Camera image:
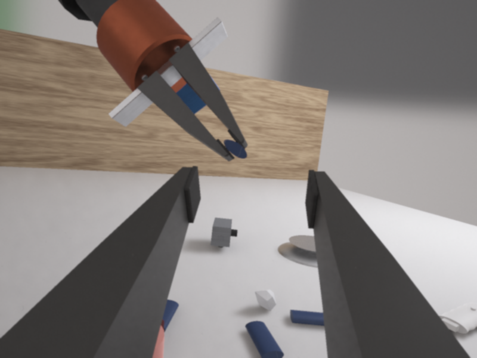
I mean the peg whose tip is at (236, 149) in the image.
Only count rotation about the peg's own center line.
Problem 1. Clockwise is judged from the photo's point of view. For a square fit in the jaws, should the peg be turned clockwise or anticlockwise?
clockwise
